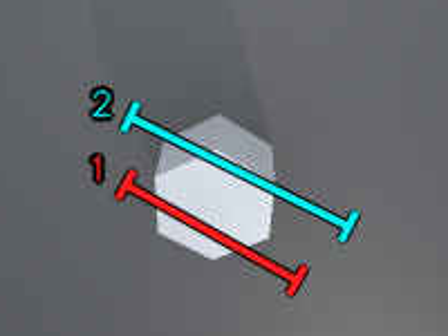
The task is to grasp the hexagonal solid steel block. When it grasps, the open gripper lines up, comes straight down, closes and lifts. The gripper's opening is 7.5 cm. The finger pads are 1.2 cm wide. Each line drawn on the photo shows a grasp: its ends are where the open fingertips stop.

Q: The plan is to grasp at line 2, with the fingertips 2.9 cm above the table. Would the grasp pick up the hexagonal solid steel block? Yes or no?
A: No
